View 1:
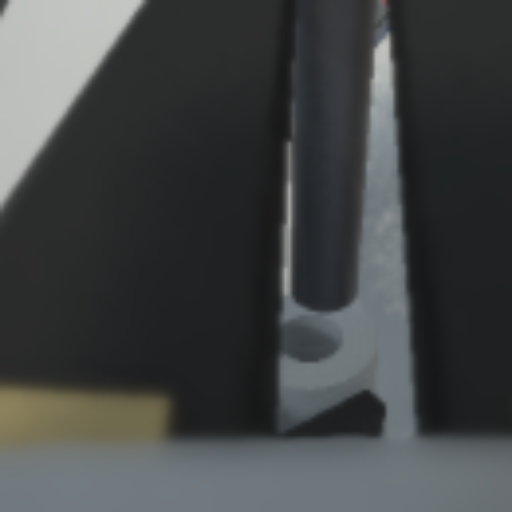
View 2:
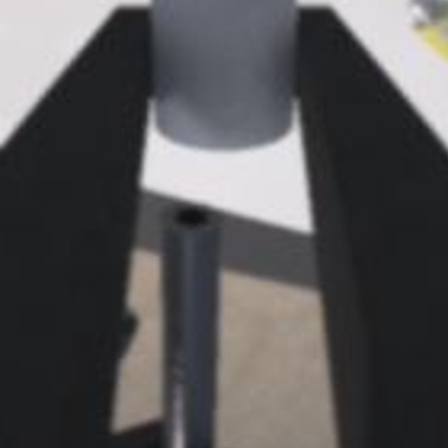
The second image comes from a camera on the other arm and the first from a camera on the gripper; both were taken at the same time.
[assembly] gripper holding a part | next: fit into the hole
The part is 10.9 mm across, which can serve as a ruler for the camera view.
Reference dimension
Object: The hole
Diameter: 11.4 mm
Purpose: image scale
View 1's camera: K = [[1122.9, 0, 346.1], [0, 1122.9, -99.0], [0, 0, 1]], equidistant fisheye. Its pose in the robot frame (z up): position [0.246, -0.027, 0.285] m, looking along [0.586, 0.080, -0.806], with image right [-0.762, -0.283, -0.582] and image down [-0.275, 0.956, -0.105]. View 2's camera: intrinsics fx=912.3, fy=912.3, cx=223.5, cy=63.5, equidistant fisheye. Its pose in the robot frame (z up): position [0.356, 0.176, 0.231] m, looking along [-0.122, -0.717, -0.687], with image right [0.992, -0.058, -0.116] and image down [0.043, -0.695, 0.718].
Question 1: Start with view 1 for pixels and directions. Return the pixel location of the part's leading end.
(323,288)
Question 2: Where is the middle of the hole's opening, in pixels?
(309,338)
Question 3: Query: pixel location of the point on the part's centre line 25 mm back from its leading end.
(329,167)
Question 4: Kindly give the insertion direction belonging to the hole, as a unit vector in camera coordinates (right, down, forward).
[0.01, 0.90, 0.43]
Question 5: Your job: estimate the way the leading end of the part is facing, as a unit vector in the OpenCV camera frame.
[-0.04, 0.90, 0.42]
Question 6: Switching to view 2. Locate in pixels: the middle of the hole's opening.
(223,122)
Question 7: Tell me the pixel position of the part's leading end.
(191,217)
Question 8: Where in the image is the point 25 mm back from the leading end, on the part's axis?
(190,329)
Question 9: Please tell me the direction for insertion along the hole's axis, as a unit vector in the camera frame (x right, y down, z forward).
[0.00, -0.94, -0.34]
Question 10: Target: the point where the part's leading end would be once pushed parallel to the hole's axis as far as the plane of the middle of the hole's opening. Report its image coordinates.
(190,125)
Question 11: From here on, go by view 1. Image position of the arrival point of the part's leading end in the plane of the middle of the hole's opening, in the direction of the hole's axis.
(325,359)
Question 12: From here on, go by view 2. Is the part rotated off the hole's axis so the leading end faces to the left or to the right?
right
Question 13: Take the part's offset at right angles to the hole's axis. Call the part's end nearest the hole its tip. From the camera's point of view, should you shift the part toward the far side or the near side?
The far side
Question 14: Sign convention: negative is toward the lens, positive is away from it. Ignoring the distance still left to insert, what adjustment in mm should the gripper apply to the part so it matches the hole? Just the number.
1.2
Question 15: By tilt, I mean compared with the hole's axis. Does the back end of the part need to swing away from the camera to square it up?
No
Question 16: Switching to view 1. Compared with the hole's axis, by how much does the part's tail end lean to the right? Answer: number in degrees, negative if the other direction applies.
3
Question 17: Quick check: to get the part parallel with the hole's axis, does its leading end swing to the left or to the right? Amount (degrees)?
3° right
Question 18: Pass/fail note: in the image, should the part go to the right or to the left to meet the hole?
To the left
